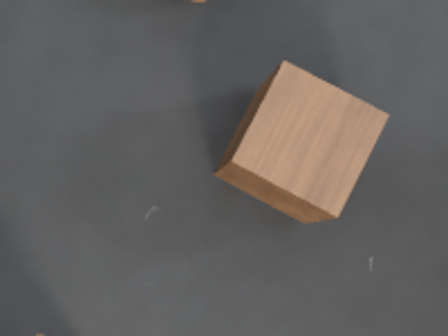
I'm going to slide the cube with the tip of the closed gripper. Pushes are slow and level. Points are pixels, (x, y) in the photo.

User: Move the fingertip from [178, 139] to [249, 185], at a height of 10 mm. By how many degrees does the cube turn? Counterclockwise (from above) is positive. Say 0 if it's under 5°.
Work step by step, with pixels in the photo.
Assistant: In the photo, it goes mostly right.
The center of mass is at [295, 146]. Projected to the push's height, it's at [287, 150].
The push's line passes below the center of mass.
Pushing right, below the center of mass, turns it counterclockwise.
Answer: 17
